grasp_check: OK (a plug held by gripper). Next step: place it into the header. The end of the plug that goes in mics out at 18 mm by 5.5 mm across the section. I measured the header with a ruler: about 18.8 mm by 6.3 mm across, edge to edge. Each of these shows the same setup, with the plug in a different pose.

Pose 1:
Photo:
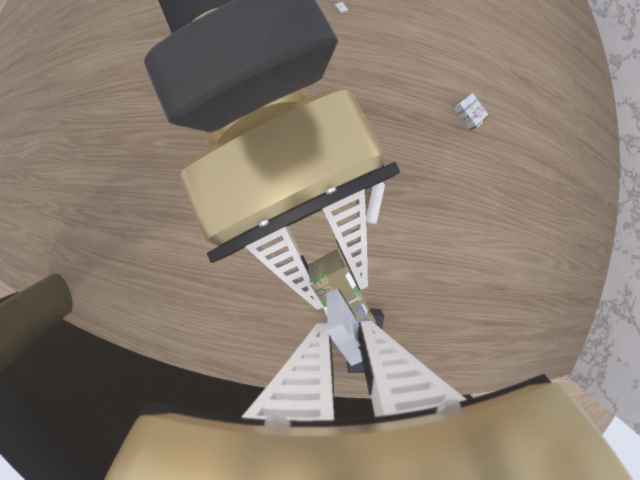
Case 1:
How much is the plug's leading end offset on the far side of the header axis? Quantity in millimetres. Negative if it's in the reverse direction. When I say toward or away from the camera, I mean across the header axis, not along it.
-2.6
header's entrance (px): x=342, y=307
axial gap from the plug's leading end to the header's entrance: 3.3 mm

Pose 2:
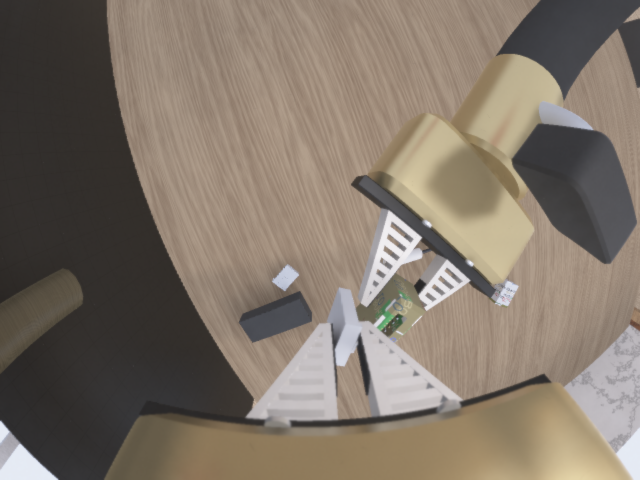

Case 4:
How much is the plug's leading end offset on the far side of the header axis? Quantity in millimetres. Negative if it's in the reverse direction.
-20.2
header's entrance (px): x=389, y=329
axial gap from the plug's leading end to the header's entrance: 1.4 mm

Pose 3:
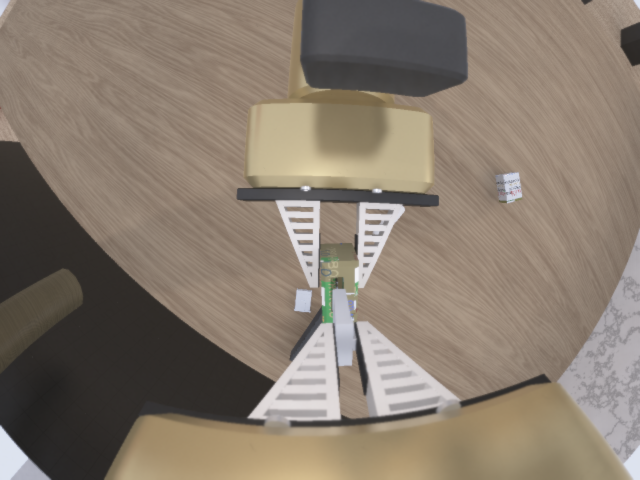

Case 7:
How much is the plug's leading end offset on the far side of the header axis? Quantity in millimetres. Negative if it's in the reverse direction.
0.0
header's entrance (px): x=337, y=295
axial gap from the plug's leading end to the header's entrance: 10.6 mm

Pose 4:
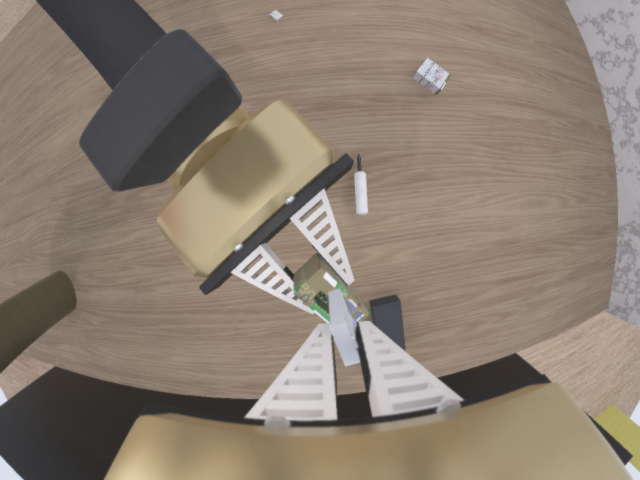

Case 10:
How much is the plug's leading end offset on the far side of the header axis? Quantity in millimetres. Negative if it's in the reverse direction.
-2.1
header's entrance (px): x=330, y=307
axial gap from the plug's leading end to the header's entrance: 5.9 mm

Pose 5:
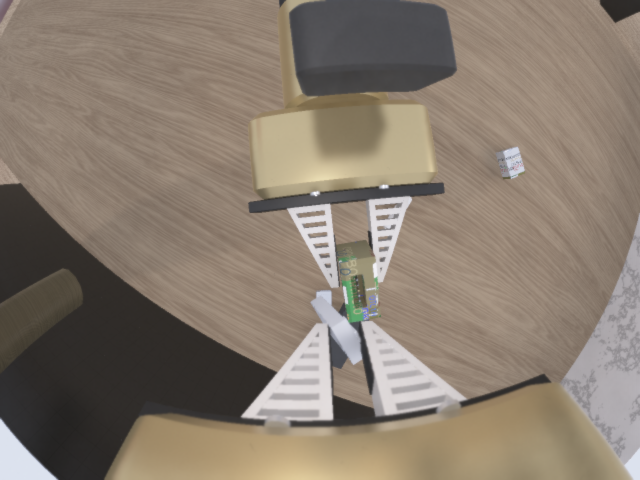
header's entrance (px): x=359, y=292
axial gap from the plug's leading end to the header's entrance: 15.3 mm

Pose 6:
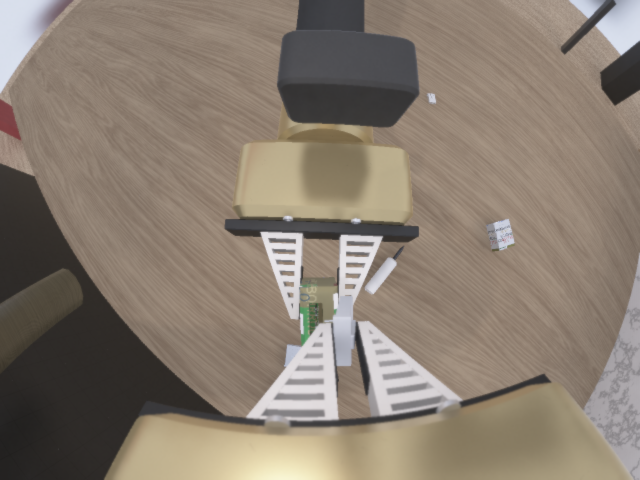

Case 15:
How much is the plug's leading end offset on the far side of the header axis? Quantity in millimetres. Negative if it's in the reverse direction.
-2.8
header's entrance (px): x=316, y=322
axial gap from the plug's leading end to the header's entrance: 4.2 mm

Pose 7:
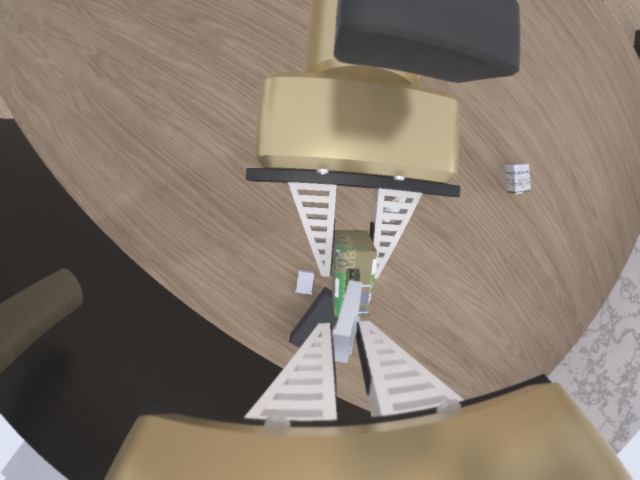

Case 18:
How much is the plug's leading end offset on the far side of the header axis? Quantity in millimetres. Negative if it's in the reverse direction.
-0.2
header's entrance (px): x=352, y=287
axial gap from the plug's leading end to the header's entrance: 7.1 mm

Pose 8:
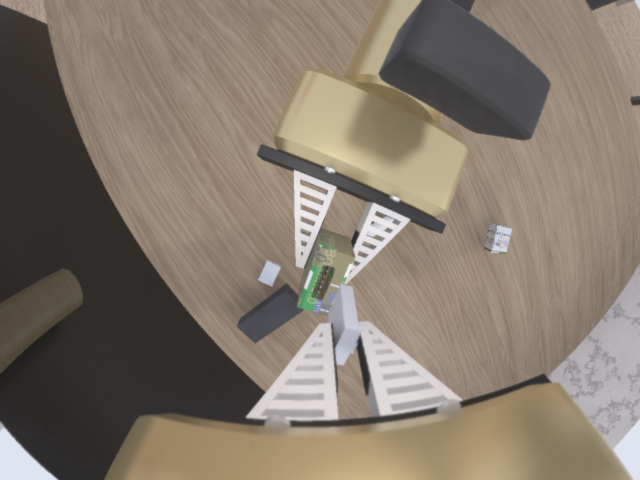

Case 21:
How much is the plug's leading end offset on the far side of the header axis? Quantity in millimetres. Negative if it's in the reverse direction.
2.6
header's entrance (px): x=322, y=283
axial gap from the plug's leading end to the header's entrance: 12.1 mm
